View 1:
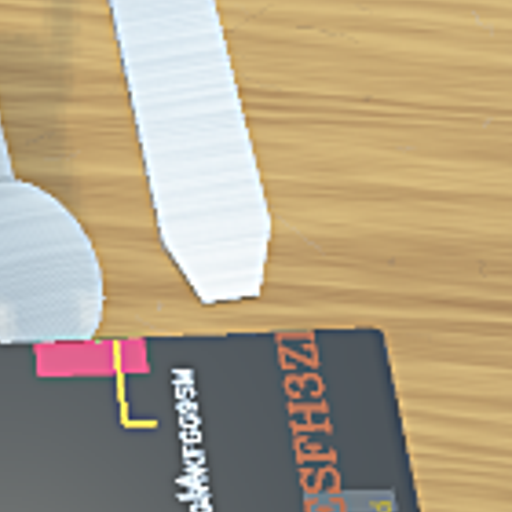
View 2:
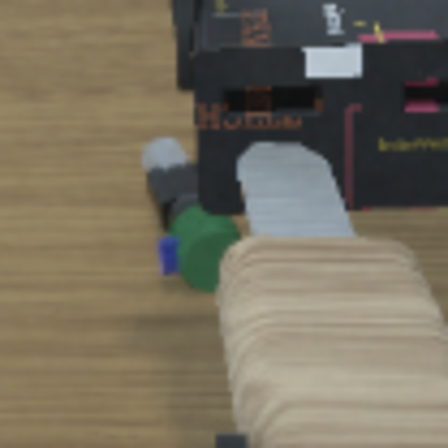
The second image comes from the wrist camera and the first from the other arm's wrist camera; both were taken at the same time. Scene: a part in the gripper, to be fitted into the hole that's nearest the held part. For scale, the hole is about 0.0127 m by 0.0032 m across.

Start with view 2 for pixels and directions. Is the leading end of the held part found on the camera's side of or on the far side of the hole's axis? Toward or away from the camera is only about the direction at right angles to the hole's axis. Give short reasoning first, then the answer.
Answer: View 2: leading end at (276, 147), hole at (272, 102)
View 1: leading end at (230, 300), hole at (253, 364)
Let g be the gap along the axis, d the offset away from view 2's camera, and s the offset to the right in view 2
s ≈ 0.1 mm
In view 2 it looks 6.3 mm out along the axis: 0.3 g + 0.95 d = 6.3
In view 1 it looks 7.2 mm out along the axis: 0.93 g - 0.34 d + 0.12 s = 7.2
Solving: g = 9.1 mm, d = 3.8 mm
So: Far side

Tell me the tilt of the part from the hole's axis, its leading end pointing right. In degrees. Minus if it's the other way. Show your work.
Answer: Leading end at (276, 147)
50 mm back along its center line: (320, 295)
If it were straight, that would be at (289, 297)
The difference has a component of 31.3 px right
At about 9.12 px/mm, that's 31.3 / 9.12 = 3.4 mm
Its back end leans asin(3.4 / 50) = 4° that way, so its leading end points left
So: -4
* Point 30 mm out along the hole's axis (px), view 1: (213, 118)
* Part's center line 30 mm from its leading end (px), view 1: (176, 71)
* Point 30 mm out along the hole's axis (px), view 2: (278, 174)
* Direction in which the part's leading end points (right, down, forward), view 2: [-0.04, -0.36, 0.93]
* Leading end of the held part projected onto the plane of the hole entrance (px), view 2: (275, 126)
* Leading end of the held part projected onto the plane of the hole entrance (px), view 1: (242, 377)
